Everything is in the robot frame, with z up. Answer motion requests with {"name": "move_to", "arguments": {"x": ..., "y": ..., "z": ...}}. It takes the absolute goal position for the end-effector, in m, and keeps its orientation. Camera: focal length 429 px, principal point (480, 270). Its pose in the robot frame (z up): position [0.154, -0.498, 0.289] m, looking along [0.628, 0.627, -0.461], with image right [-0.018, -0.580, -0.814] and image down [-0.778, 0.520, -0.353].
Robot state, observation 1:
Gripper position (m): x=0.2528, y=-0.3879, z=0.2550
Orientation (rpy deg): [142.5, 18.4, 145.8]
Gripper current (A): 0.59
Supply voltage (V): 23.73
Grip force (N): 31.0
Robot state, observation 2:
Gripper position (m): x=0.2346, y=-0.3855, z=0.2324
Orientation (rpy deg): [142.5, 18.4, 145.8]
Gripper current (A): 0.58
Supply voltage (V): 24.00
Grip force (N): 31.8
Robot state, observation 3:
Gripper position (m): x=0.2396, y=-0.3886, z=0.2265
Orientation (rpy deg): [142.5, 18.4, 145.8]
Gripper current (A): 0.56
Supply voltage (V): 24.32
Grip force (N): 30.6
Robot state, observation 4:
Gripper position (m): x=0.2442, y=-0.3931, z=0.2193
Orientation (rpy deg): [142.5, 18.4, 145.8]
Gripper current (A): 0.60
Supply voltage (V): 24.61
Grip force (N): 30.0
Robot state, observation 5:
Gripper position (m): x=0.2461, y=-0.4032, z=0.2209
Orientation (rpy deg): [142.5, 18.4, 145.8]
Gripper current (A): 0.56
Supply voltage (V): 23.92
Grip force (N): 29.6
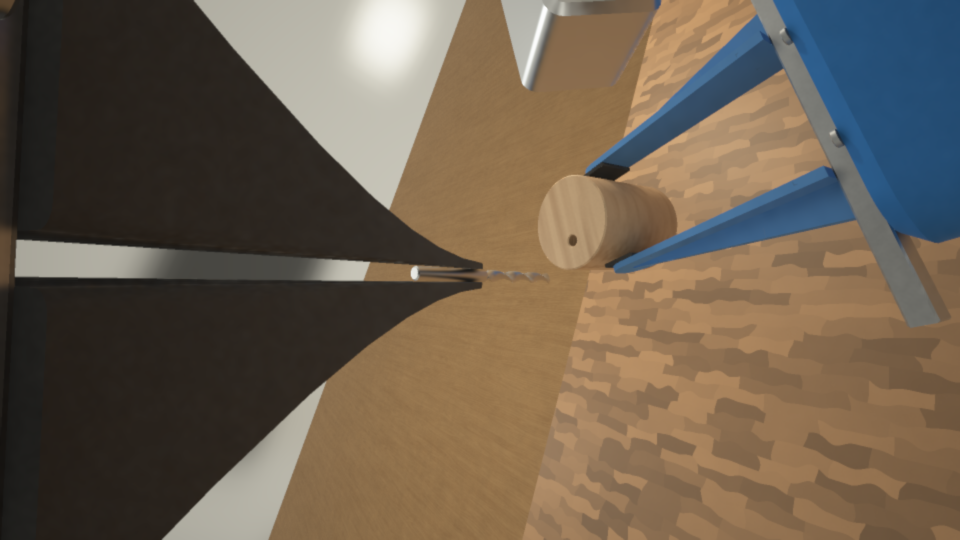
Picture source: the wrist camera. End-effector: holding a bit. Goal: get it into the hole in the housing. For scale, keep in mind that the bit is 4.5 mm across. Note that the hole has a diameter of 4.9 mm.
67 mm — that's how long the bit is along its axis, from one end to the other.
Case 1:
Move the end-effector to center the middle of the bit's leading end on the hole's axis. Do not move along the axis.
{"name": "move_to", "arguments": {"x": 0.2568, "y": -0.4138, "z": 0.2263}}
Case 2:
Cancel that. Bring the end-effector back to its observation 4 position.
{"name": "move_to", "arguments": {"x": 0.2442, "y": -0.3931, "z": 0.2193}}
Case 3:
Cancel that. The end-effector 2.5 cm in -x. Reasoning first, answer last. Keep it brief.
Now at x=0.2461, y=-0.4032, z=0.2209
Move by x=-0.0250, y=0.0000, z=0.0000
x: 0.2461 - 0.0250 = 0.2211
y: -0.4032 + 0.0000 = -0.4032
z: 0.2209 + 0.0000 = 0.2209
So: {"name": "move_to", "arguments": {"x": 0.2211, "y": -0.4032, "z": 0.2209}}
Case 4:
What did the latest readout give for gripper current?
0.56 A
